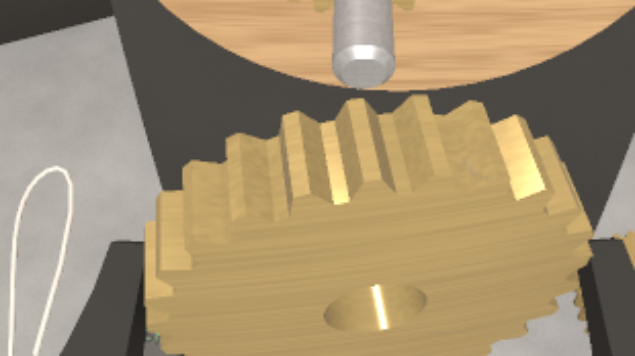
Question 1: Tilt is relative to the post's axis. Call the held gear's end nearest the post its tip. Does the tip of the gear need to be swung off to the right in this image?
Yes.
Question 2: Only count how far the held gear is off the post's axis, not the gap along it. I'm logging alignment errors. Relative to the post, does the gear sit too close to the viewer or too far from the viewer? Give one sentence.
It sits too close to the viewer.
